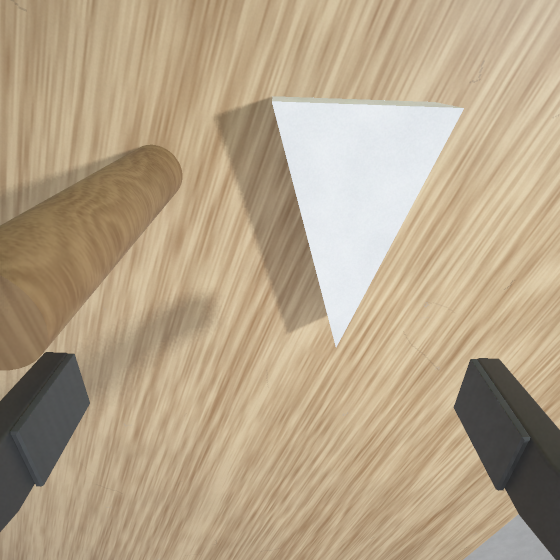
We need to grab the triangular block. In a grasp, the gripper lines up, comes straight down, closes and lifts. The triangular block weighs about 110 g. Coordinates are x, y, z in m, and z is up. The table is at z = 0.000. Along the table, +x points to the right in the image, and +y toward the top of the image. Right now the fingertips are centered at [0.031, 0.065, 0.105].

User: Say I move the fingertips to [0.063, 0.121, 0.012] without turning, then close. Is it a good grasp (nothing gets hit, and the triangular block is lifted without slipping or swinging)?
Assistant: Yes.

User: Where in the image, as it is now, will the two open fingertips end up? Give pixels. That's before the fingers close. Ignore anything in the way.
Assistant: [230, 111] and [475, 117]

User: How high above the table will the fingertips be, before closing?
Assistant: 0.012 m

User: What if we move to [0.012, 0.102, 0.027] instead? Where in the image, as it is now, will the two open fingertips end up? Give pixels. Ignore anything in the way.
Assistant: [101, 167] and [354, 172]

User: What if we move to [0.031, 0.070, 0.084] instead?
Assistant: [110, 316] and [435, 321]

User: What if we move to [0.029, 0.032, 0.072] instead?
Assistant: [139, 380] and [401, 383]
